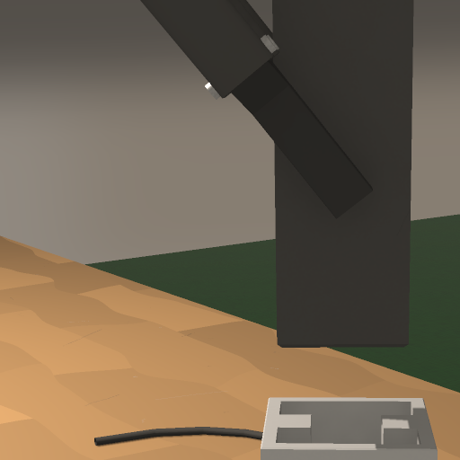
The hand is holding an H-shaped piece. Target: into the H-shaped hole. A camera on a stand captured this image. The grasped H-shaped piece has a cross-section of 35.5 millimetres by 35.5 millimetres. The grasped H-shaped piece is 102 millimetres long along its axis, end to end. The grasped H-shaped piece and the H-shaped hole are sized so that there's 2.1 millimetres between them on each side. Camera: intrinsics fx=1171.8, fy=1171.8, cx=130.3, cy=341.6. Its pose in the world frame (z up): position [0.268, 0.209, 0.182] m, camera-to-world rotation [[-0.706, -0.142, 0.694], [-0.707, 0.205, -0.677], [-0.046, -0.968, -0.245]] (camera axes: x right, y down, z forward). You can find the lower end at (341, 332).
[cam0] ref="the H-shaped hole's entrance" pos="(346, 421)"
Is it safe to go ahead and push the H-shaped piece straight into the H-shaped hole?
Yes. It's lined up and straight, so push it straight in.
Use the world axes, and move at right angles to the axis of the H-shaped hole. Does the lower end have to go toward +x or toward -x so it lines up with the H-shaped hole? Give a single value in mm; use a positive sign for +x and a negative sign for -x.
-1.1
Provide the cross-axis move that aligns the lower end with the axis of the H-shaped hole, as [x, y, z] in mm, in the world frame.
[-1.1, -0.8, 0.0]
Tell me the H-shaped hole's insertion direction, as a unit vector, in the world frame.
[0.00, 0.00, -1.00]
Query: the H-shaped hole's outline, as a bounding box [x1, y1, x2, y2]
[276, 400, 419, 444]
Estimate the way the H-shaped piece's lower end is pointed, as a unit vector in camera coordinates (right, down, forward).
[0.04, 0.97, 0.25]
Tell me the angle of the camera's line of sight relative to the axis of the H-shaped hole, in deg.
72 degrees
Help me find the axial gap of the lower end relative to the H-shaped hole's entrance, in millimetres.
26.8 mm
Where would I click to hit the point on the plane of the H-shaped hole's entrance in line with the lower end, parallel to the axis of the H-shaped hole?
(341, 421)
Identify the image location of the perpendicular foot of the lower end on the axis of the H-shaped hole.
(346, 332)
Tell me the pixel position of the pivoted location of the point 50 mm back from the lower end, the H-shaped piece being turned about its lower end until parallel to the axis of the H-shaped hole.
(341, 158)
